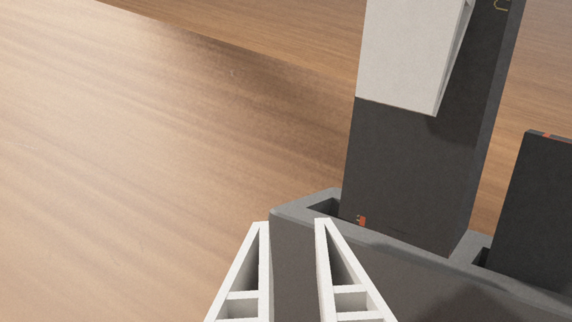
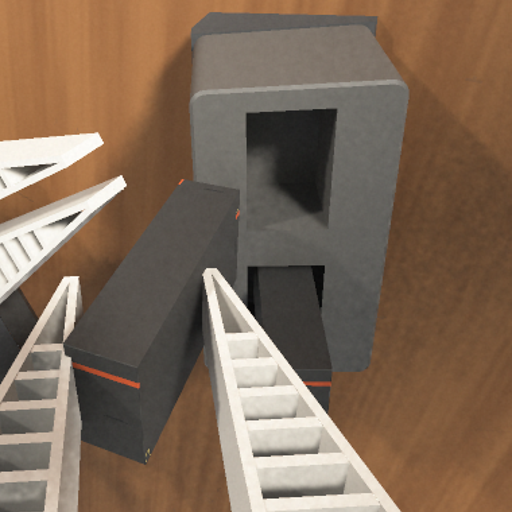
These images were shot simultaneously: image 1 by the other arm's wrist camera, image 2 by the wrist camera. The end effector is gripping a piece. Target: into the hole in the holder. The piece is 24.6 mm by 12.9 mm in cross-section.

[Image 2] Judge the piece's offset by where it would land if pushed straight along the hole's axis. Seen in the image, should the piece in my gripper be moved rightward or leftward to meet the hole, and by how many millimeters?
Rightward, 18 mm
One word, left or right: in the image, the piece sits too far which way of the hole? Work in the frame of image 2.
left
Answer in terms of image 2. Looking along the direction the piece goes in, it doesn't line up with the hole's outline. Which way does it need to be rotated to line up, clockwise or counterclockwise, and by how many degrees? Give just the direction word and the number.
counterclockwise 2.8
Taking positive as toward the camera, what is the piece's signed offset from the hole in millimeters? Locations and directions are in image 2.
-9 mm
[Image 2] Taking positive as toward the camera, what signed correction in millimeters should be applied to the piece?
+9 mm
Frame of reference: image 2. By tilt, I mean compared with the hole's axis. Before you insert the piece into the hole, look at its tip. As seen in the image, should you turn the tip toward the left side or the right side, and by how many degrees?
The left side, 19.0 degrees
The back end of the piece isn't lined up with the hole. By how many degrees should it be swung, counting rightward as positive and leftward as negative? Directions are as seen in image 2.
+19.0°
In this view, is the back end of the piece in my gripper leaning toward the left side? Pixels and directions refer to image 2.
Yes
